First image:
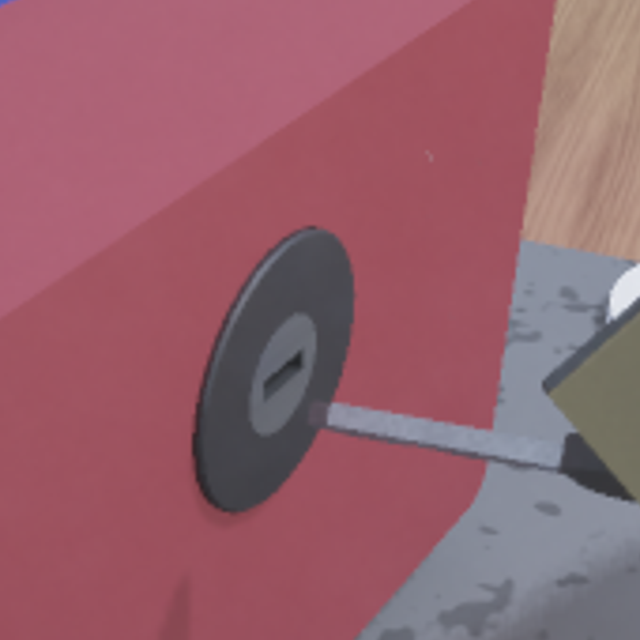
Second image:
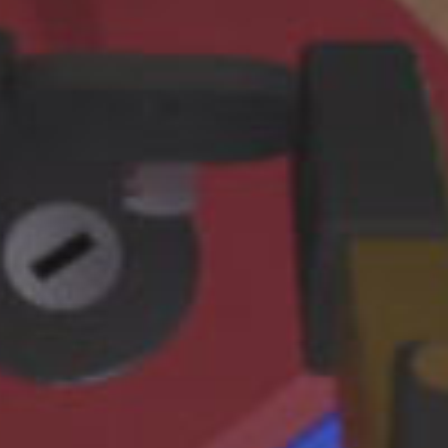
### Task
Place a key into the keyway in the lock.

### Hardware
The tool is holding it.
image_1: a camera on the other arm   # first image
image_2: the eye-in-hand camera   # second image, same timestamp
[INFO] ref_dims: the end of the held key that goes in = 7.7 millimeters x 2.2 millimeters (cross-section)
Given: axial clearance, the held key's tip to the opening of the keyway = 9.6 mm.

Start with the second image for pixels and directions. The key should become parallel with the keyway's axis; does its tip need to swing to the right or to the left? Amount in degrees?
2° left

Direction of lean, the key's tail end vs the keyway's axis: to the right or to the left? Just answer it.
Left

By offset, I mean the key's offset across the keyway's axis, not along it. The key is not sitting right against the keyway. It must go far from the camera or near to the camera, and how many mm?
Near to the camera, by 2.5 mm.

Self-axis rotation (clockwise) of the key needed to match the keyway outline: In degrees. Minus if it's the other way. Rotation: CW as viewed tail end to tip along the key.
-40

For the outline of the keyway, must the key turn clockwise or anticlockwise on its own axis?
Anticlockwise

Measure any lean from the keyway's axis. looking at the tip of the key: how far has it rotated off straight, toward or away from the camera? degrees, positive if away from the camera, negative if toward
+9°

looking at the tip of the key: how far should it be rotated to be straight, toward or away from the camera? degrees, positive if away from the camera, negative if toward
-9°

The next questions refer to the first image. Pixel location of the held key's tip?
(313, 414)

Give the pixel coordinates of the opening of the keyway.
(283, 374)

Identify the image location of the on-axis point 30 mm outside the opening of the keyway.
(538, 469)

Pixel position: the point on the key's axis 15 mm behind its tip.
(457, 441)

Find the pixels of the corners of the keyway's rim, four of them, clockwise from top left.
(263, 381), (303, 347), (302, 368), (262, 403)

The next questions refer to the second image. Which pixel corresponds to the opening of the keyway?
(62, 256)

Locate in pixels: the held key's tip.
(160, 205)

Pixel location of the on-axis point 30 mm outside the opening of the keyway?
(53, 155)

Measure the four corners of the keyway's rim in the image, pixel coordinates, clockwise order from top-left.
(27, 266), (84, 228), (98, 245), (41, 283)

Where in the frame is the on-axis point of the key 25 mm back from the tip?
(157, 151)

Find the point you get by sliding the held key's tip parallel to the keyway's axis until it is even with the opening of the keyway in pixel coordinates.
(158, 235)

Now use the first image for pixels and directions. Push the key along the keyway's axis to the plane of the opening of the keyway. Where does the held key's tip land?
(231, 383)
